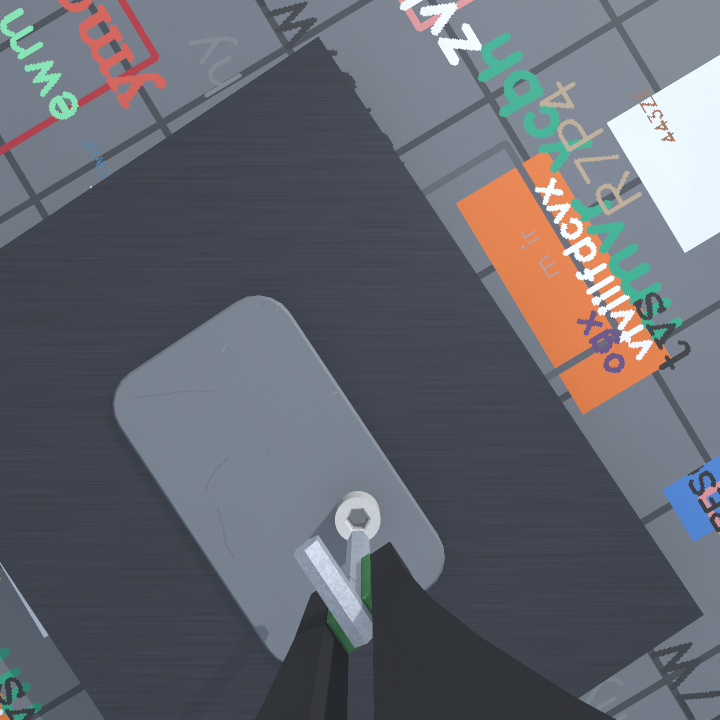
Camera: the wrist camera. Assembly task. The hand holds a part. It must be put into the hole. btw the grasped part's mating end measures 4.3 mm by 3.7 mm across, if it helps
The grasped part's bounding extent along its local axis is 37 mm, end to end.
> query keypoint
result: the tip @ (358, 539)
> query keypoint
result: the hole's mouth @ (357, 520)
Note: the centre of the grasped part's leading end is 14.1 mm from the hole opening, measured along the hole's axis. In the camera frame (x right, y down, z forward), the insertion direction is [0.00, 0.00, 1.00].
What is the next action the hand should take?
It's lined up and straight, so slide it straight in.
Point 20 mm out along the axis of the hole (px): (357, 550)
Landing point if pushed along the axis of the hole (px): (358, 519)
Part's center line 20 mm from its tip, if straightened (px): (357, 578)
